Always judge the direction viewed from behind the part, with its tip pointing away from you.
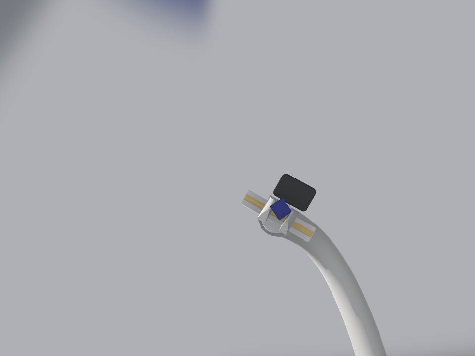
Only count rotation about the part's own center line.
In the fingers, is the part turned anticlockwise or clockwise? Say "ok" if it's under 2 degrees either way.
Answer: anticlockwise
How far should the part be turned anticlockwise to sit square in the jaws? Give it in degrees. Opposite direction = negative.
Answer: -27
